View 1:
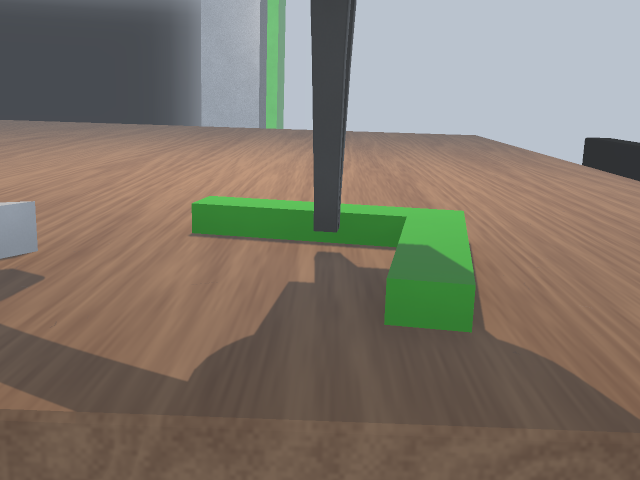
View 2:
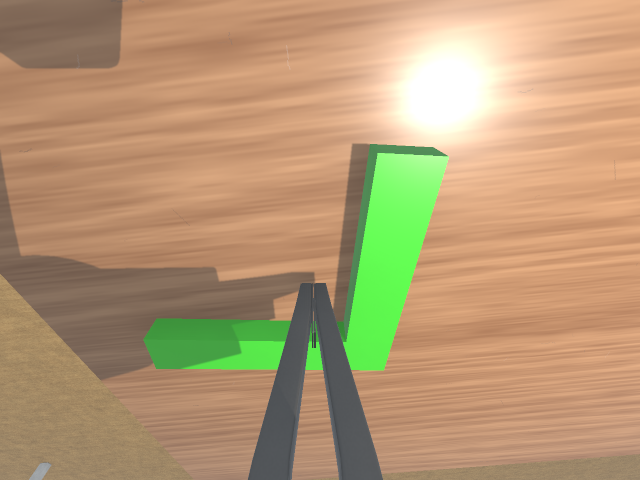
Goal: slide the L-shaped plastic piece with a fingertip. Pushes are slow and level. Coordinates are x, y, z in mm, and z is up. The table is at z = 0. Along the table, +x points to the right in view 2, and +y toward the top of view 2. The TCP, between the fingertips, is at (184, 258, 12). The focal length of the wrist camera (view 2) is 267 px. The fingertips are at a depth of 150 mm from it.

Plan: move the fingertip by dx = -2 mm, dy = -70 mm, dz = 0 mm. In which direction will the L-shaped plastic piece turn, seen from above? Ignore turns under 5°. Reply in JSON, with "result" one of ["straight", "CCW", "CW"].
{"result": "straight"}

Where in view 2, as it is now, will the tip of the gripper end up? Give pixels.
(311, 366)

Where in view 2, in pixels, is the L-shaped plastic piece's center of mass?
(315, 312)

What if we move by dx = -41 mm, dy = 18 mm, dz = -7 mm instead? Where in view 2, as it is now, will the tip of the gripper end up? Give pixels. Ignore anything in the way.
(238, 259)

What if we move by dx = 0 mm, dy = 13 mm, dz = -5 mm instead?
(312, 266)
